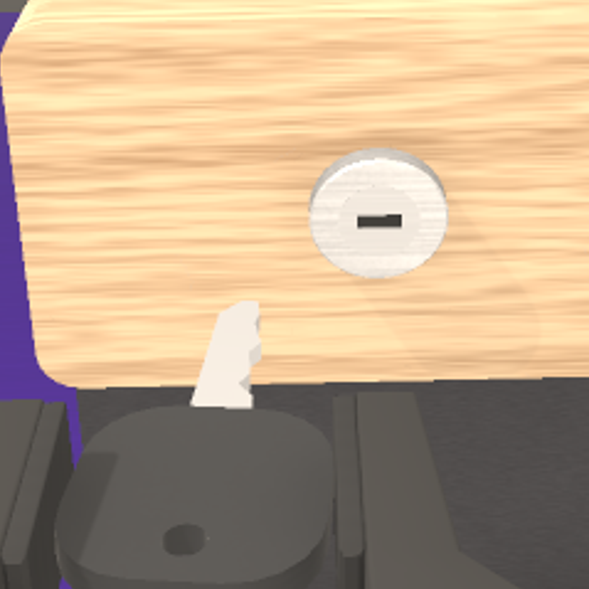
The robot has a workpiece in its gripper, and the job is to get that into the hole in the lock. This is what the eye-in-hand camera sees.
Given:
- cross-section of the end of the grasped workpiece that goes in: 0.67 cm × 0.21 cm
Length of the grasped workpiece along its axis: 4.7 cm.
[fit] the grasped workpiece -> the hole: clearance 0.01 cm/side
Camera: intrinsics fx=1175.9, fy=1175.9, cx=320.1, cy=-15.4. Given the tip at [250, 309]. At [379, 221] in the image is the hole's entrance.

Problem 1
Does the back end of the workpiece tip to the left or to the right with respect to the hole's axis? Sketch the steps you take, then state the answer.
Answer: Tip at [250, 309]
30 mm back along its center line: [208, 466]
If it were straight, that would be at [239, 501]
The difference has a component of 28.4 px to the left
At about 10.26 px/mm, that's 28.4 / 10.26 = 2.8 mm
Its back end leans asin(2.8 / 30) = 5° that way, so its tip points to the right
=> Left

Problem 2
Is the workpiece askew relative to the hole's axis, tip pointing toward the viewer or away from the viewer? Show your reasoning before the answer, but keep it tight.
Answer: If it were straight, the workpiece would be seen about 37° from end-on
It's seen about 30° from end-on
Its back end leans 37 - 30 = 7° toward the viewer, so its tip points away from the viewer
=> Away

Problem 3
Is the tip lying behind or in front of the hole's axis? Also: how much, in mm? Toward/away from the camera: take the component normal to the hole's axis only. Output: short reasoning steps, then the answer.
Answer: Tip at [250, 309], hole at [379, 221]
Gap along the axis ≈ 35.7 mm
Pushed straight in, it lands at [259, 159]
Its miss has a component of 66.4 px toward the viewer
Scale that way ≈ 5.68 px/mm
Offset = 66.4 / 5.68 = 11.7 mm
=> 11.7 mm in front

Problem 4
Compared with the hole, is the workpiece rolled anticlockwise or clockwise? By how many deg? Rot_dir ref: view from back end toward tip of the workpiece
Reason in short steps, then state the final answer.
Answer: Across its tip, its midline runs from [242, 308] to [258, 309]
Matched to the hole, that would run from [242, 308] to [258, 309]
So it's rolled about 0°
=> 0°
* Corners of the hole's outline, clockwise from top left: [356, 215], [401, 214], [401, 227], [356, 228]
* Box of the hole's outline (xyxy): [356, 214, 401, 228]
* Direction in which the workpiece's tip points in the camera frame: [0.08, -0.24, 0.97]
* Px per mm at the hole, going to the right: 6.5
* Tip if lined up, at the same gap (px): [397, 380]
